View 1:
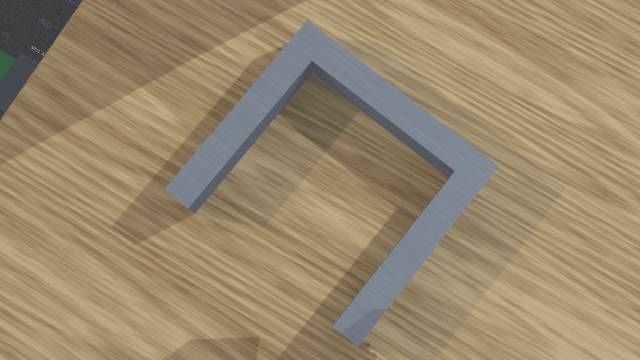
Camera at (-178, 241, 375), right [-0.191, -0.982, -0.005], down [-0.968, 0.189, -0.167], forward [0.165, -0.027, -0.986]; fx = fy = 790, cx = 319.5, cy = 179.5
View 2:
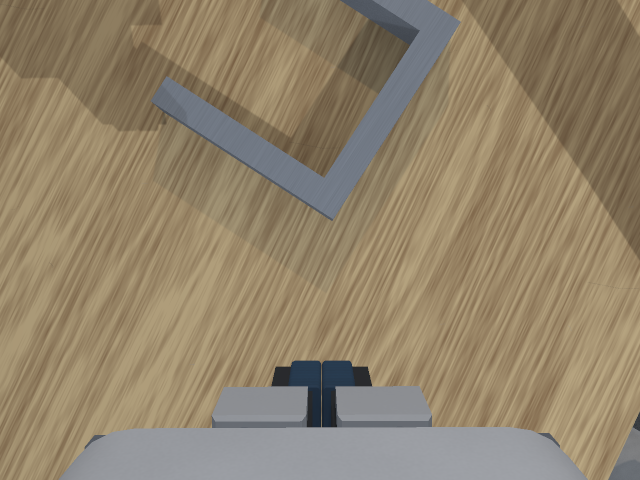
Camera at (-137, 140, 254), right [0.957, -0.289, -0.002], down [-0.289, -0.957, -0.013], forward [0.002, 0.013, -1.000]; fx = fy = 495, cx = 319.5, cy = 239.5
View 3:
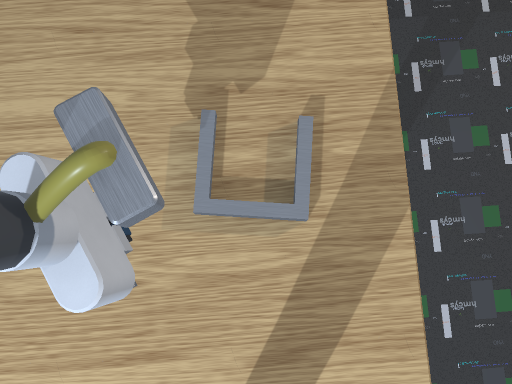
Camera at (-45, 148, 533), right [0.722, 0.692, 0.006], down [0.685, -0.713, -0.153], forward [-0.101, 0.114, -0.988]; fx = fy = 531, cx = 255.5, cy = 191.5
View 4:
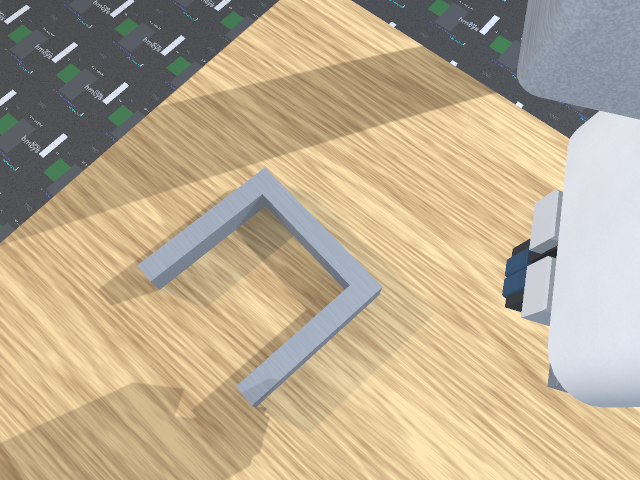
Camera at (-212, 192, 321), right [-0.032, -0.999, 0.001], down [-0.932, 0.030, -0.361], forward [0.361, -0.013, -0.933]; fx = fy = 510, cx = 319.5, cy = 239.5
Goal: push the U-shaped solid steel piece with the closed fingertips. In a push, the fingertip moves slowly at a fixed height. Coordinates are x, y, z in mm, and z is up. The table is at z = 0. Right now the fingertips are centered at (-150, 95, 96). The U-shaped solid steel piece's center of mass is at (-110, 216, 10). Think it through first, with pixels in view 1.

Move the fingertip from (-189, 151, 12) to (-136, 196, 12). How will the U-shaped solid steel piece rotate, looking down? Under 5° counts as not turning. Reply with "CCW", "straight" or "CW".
Center of mass: (348, 160)
Path: (524, 299) to (403, 205)
Looking along the push, its line passes 1 mm left of the center of mass.
That leaves almost no lever to turn it.
Answer: straight
